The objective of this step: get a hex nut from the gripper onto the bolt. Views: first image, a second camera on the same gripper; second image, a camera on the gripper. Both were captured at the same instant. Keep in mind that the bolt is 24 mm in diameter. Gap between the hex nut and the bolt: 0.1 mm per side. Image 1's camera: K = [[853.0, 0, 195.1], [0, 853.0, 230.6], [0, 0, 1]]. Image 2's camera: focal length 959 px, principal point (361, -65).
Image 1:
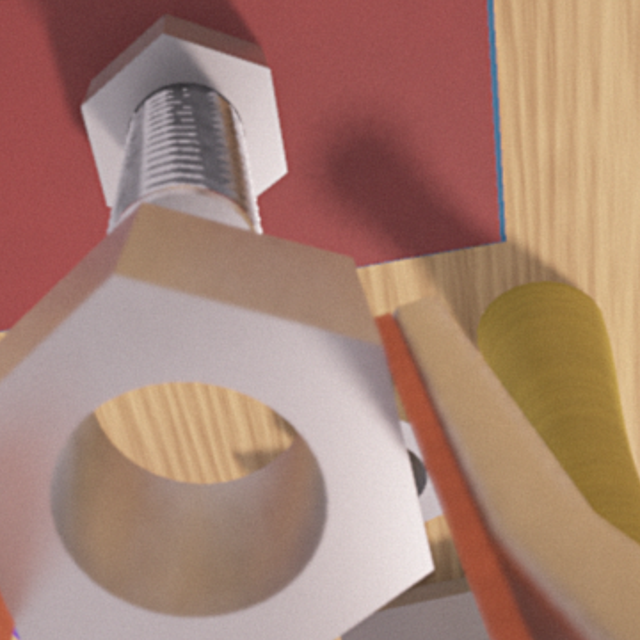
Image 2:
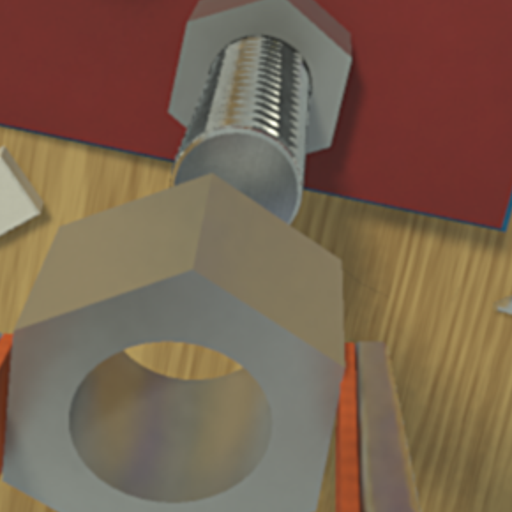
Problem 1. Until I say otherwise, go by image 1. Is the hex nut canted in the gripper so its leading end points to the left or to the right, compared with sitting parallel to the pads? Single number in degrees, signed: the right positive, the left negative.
1
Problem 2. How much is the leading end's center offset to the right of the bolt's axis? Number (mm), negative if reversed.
2
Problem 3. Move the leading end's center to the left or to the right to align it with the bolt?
Left
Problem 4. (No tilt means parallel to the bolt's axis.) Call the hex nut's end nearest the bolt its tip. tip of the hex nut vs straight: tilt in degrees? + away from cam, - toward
+6°
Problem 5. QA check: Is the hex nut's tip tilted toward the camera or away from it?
The tip is tilted 6° away from the camera.
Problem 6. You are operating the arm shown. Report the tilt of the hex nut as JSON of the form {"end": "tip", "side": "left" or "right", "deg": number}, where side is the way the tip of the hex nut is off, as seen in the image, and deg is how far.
{"end": "tip", "side": "right", "deg": 3}
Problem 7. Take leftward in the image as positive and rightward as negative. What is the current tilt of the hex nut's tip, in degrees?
-3°
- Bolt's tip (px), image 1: (184, 261)
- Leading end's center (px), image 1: (199, 389)
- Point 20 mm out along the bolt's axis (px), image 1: (183, 334)
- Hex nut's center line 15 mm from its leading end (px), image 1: (191, 469)
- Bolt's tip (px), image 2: (235, 191)
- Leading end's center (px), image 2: (193, 309)
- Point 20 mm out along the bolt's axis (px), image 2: (222, 249)
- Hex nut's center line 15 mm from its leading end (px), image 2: (177, 390)
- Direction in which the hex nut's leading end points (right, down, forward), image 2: [-0.04, -0.31, 0.95]
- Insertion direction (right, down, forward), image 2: [-0.03, -0.19, 0.98]
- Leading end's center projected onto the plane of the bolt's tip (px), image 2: (221, 197)
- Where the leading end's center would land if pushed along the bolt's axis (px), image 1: (196, 249)
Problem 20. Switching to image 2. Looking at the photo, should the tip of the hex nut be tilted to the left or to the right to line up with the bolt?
To the right.
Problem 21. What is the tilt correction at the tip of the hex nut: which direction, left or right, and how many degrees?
Right, 2°
